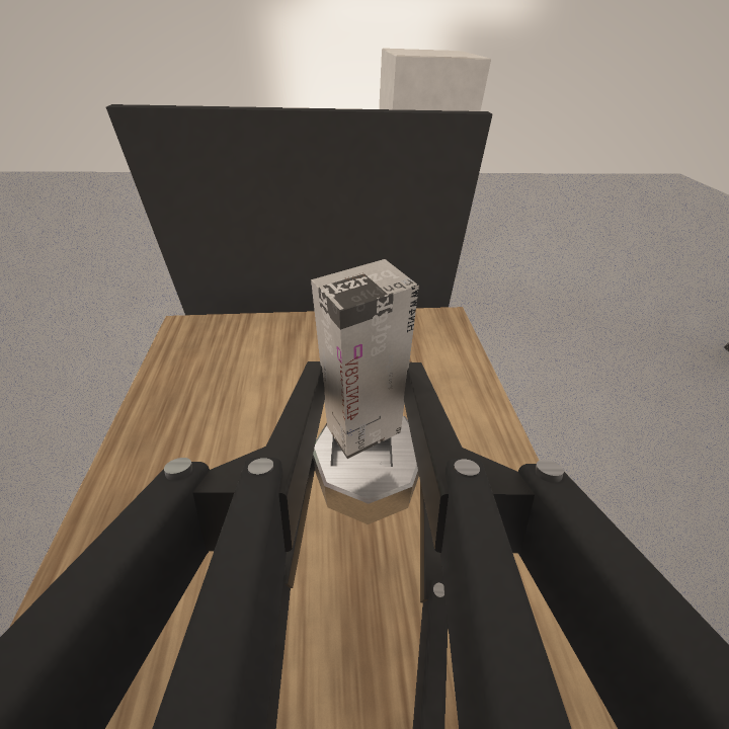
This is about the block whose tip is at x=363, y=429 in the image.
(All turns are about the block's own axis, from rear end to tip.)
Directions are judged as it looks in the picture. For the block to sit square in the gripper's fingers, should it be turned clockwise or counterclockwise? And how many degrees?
30 degrees clockwise

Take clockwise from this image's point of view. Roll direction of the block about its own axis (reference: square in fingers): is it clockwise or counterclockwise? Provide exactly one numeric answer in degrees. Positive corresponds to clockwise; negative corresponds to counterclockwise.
-30

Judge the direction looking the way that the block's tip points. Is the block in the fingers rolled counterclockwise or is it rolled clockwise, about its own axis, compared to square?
Counterclockwise
